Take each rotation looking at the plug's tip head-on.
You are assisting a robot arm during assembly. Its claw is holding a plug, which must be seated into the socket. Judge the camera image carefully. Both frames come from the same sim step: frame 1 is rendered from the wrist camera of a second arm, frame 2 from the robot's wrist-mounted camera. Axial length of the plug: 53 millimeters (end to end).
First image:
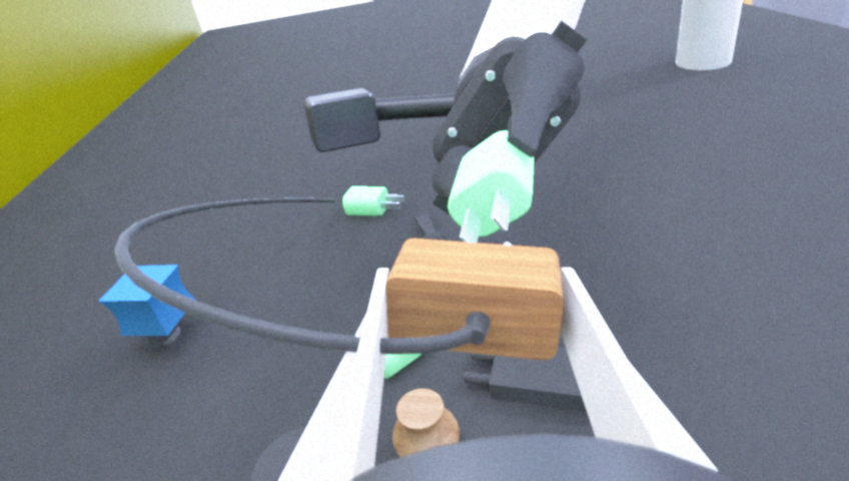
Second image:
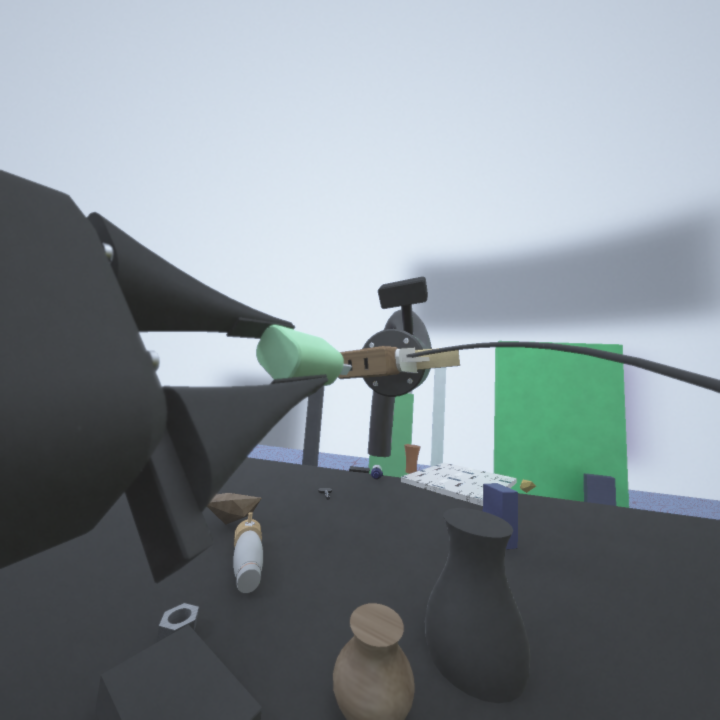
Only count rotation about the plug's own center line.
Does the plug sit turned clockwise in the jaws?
yes
